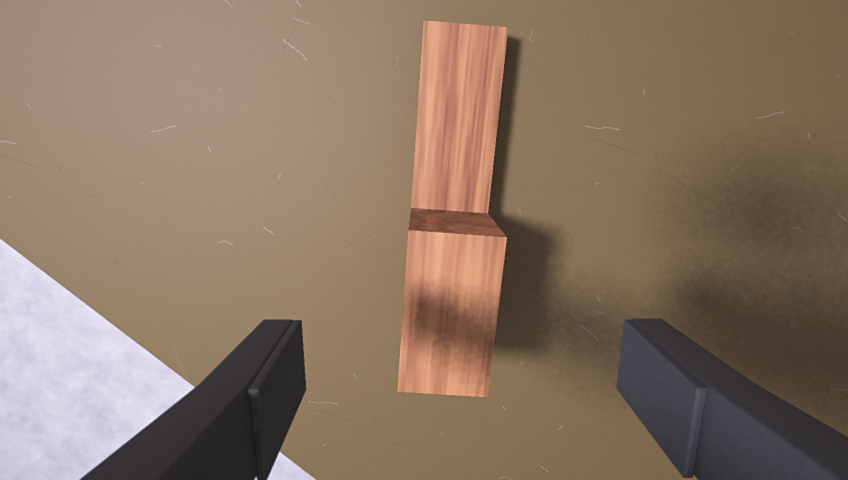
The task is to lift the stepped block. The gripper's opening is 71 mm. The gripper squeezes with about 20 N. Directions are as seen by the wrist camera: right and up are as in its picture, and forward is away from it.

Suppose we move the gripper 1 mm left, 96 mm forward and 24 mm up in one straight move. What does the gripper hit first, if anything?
Nothing

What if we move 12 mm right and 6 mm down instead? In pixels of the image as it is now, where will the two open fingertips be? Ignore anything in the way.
[359, 383] and [673, 382]

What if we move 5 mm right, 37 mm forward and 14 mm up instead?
[351, 278] and [583, 278]

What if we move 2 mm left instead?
[297, 355] and [612, 354]
